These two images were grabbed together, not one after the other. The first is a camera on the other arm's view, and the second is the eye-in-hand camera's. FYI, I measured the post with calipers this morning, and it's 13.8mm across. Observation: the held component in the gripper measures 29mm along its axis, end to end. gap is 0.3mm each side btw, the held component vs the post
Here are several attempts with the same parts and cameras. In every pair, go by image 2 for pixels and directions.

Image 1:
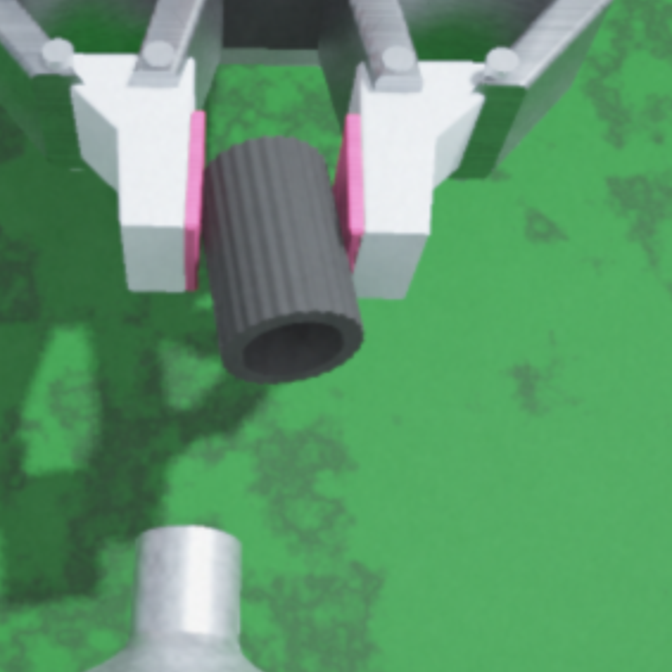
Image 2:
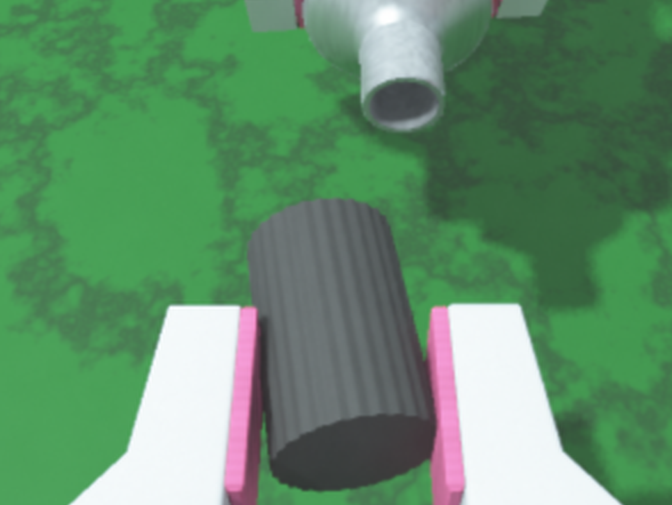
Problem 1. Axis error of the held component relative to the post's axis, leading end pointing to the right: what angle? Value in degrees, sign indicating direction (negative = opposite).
-10
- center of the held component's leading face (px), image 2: [319, 243]

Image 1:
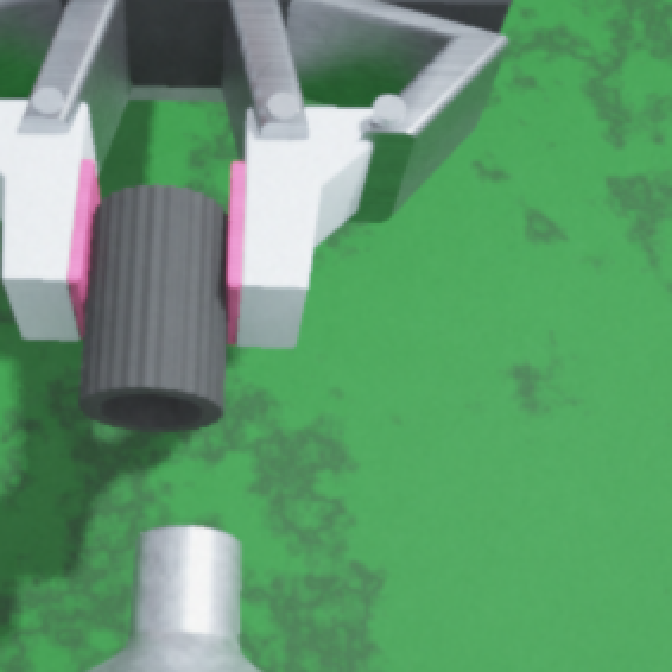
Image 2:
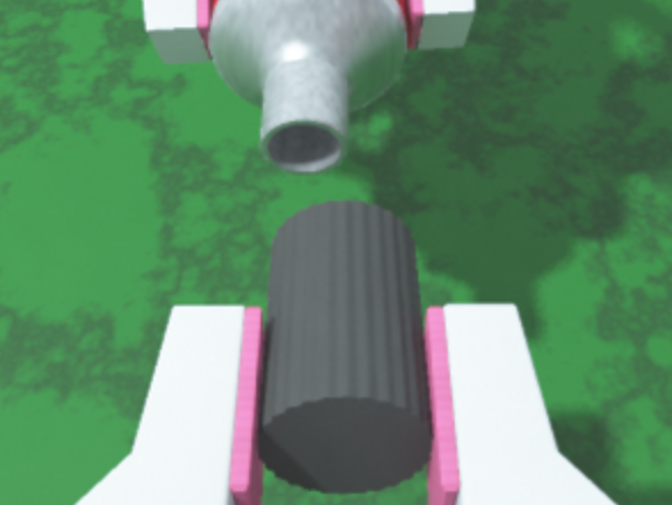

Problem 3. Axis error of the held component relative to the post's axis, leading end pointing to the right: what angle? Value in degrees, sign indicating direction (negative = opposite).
0
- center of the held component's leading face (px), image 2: [343, 251]

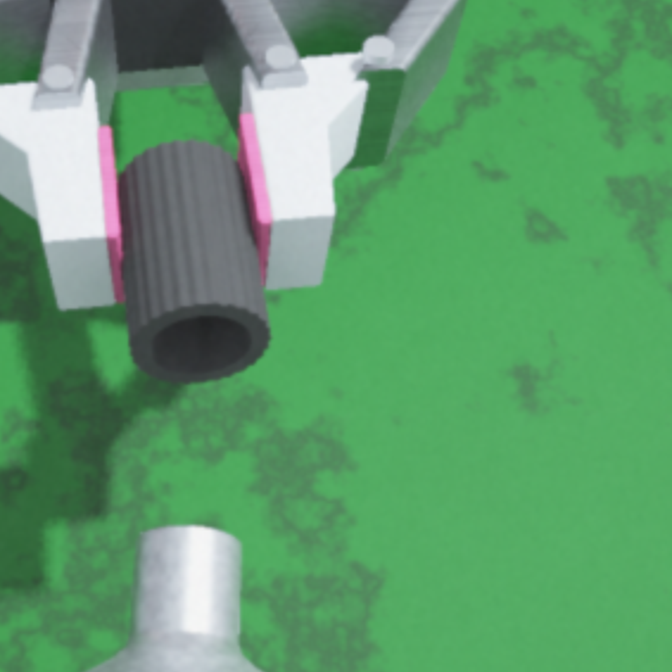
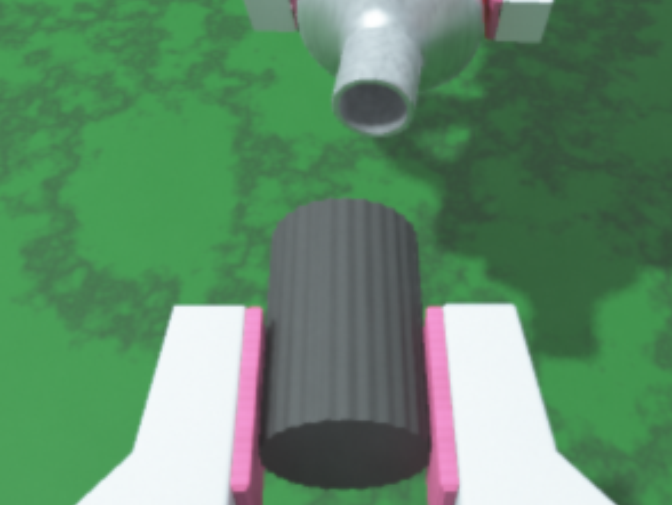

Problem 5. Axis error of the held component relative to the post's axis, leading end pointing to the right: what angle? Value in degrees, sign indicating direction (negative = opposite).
-9
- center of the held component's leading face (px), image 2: [344, 241]

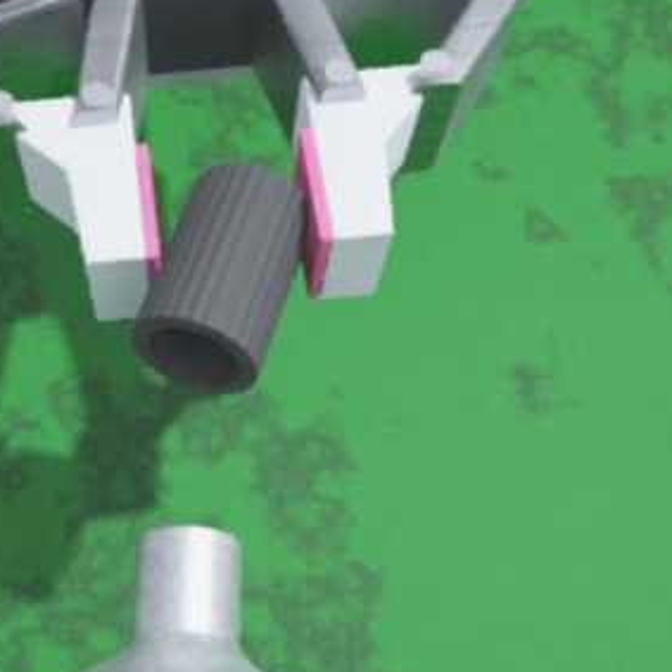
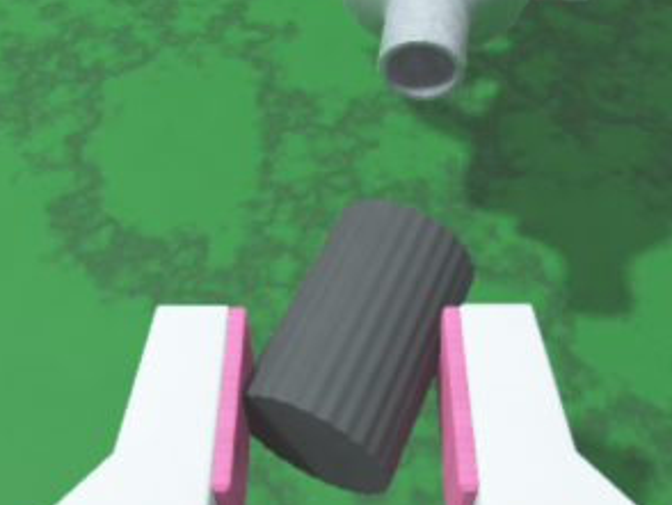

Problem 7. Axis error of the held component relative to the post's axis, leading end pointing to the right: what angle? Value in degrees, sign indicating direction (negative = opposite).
+16
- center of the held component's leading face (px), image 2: [405, 248]
